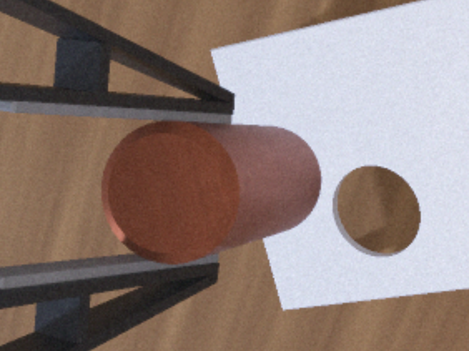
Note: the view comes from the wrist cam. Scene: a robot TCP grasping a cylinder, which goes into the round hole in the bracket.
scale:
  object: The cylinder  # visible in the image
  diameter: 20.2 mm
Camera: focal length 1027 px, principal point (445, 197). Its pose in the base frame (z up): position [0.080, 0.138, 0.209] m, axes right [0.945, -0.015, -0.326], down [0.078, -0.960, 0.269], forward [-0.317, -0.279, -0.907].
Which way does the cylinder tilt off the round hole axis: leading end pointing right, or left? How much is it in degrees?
Left, 11.9°
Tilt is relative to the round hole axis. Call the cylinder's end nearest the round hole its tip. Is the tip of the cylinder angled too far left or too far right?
Too far left
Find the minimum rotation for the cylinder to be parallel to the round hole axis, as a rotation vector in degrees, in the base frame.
[13, -12, 0]
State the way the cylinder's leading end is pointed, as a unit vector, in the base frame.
[-0.21, -0.23, -0.95]
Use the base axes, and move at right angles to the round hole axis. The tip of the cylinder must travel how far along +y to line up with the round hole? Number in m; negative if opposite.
-0.0139
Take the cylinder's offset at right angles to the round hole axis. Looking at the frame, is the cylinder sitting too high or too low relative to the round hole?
Too high
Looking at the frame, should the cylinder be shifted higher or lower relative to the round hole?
Lower
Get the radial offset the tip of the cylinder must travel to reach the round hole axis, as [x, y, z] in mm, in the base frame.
[8.9, -13.9, 0.0]
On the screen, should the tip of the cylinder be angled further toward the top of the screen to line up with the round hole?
Yes
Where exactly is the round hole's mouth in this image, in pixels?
(375, 211)
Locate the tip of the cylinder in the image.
(271, 179)
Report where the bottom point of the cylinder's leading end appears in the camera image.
(270, 223)
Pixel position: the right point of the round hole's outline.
(420, 216)
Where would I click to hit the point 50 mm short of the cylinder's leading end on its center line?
(169, 192)
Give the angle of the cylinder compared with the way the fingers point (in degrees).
21.5°
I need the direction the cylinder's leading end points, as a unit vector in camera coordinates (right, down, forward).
[0.12, -0.05, 0.99]
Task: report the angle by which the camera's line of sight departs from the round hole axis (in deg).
28.5°
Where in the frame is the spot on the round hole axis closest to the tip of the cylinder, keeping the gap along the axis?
(317, 254)
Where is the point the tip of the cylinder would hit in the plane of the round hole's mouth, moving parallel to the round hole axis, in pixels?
(335, 146)
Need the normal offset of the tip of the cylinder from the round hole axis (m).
0.0165 m
